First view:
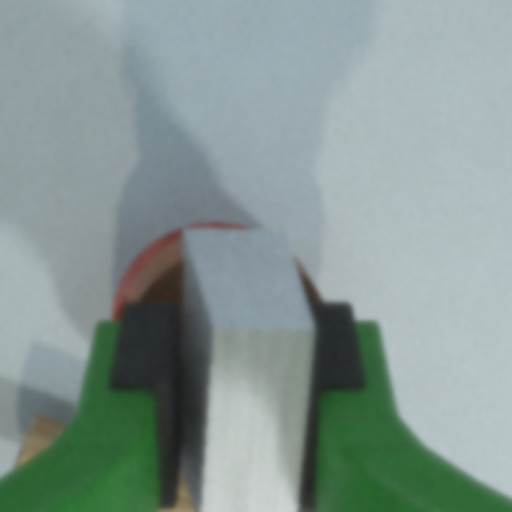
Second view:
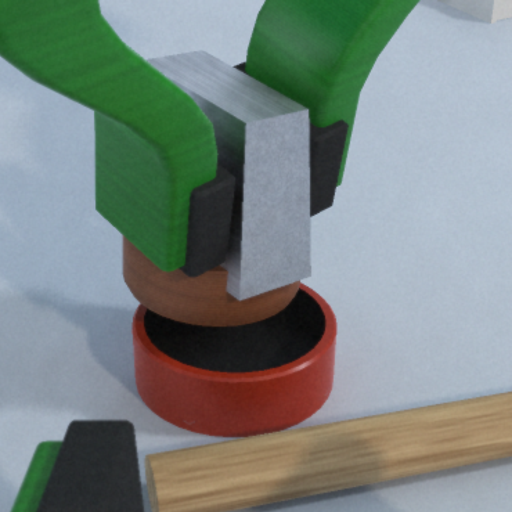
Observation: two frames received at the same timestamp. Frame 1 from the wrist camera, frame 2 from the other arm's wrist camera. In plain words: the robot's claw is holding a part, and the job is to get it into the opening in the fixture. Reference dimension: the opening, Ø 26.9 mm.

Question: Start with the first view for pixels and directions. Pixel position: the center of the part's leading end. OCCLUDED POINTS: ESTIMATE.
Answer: [221, 318]
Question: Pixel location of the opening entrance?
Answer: [217, 346]
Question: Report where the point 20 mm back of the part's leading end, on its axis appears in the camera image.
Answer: [242, 387]
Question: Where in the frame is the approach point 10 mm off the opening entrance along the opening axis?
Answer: [222, 377]
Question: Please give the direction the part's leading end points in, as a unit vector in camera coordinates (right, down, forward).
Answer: [-0.15, -0.33, 0.93]
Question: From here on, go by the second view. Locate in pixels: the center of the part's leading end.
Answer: [212, 280]
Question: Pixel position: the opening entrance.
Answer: [235, 319]
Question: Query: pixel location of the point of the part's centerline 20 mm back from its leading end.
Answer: [218, 156]
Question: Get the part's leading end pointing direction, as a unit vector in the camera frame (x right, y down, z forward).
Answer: [-0.12, 0.81, 0.57]
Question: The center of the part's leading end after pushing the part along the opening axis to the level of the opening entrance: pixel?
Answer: [212, 302]
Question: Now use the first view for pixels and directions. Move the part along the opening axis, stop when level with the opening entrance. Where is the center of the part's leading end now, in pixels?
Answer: [219, 308]
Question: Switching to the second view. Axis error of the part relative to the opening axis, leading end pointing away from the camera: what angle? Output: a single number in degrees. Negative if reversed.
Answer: -0.7
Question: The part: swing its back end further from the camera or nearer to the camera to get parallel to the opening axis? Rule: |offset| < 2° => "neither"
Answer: neither
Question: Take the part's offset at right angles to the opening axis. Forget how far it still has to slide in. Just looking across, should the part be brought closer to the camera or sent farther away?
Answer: closer
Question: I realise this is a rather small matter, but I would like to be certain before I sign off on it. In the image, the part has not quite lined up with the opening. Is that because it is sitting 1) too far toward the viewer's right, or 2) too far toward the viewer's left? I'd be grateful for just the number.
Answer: 2
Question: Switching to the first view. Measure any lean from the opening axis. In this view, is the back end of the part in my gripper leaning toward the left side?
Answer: No
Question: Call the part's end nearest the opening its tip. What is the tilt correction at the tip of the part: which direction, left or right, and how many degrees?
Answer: Right, 2.7°
